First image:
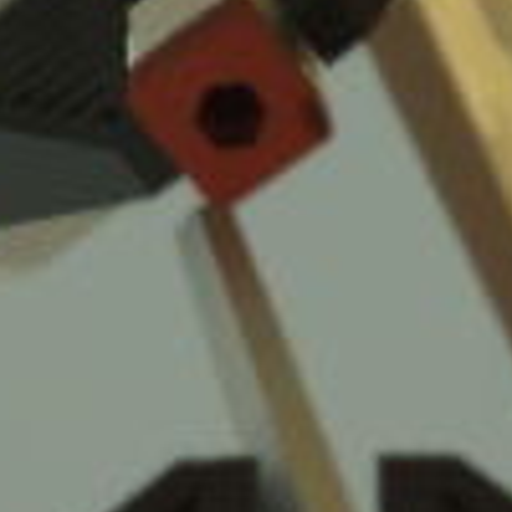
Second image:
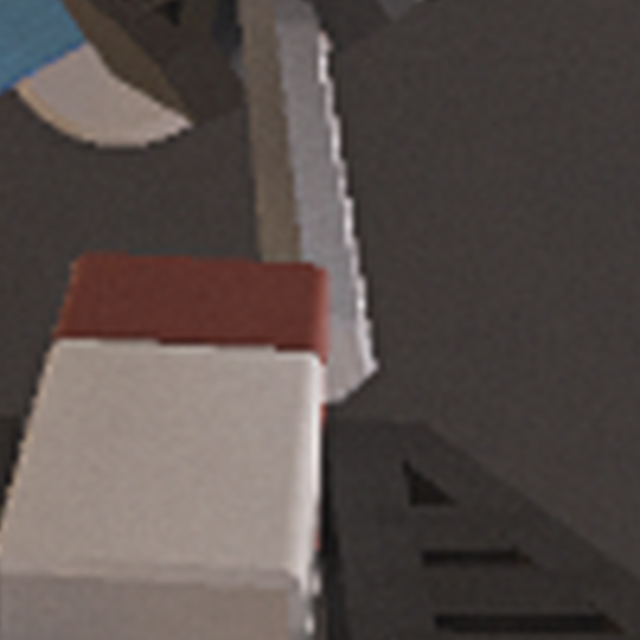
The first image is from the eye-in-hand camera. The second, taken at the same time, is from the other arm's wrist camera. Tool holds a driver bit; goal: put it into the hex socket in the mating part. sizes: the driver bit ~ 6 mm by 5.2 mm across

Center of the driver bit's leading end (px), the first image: (209, 235)
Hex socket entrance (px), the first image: (231, 116)
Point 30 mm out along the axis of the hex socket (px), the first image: (247, 253)
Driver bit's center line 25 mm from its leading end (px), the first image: (249, 349)
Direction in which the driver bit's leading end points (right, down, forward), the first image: [-0.13, -0.31, 0.94]
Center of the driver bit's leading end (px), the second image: (322, 361)
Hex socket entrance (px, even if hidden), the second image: (200, 378)
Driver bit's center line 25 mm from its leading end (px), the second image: (297, 164)
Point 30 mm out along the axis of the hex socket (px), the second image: (243, 131)
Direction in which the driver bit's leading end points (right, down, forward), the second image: [0.01, 0.37, -0.93]
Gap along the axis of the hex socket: 10 mm
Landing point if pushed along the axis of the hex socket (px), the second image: (313, 457)
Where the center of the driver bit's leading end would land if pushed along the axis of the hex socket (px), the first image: (206, 191)

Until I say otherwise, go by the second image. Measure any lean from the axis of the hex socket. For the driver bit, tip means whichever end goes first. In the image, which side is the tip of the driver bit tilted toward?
Right

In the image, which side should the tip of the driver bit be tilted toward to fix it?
Left

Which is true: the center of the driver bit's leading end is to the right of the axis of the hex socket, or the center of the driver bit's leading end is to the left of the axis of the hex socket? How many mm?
Right, 6 mm

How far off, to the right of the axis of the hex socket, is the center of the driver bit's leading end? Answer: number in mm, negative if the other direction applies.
6

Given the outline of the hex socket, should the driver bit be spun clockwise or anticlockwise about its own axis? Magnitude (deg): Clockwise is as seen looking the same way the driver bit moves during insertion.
Anticlockwise, 15°

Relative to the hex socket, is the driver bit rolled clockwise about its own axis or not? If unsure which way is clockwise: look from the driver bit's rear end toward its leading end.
Yes

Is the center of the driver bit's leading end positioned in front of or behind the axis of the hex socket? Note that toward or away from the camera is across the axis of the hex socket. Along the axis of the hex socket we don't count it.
Behind

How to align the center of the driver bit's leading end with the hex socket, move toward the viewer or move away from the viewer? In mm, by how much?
Toward, 4 mm

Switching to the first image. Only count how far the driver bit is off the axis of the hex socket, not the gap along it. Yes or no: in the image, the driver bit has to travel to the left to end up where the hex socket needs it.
No

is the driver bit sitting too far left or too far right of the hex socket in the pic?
too far left
